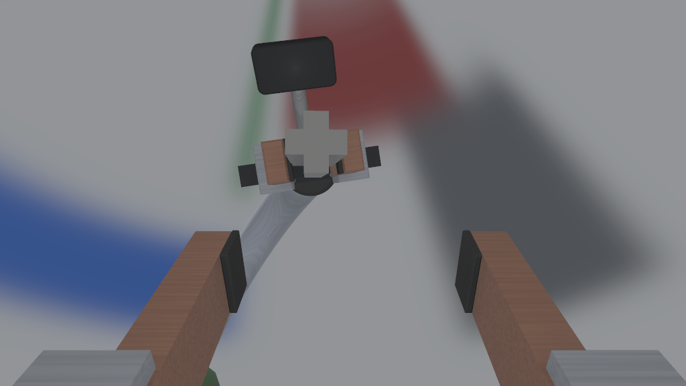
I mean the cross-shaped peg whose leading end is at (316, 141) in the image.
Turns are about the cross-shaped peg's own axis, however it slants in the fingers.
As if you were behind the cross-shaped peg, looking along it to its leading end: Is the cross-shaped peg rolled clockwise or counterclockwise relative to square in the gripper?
Counterclockwise

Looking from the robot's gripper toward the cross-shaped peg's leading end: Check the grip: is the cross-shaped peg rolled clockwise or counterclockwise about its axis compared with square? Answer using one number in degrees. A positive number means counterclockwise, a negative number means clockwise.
9

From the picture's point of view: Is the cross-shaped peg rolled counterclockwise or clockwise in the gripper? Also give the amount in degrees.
Clockwise, 9 degrees

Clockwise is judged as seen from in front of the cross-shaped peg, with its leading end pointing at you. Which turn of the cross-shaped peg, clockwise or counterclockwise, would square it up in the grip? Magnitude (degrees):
Counterclockwise, 9 degrees
